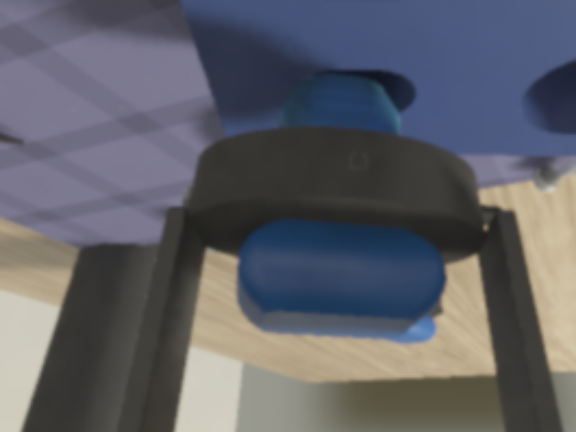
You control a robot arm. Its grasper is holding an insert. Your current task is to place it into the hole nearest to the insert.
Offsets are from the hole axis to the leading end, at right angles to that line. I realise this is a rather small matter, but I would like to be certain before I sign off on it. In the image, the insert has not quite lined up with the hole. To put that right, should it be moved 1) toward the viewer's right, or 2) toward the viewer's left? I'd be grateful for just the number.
1
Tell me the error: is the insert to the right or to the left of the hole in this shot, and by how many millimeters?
To the left, 4 millimeters
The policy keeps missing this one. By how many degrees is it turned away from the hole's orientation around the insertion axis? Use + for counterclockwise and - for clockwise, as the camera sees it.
-10°
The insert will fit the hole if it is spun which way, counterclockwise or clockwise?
counterclockwise
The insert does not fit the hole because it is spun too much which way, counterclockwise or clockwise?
clockwise
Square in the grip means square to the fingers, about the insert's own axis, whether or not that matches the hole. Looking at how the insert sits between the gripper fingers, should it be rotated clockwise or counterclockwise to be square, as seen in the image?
Counterclockwise
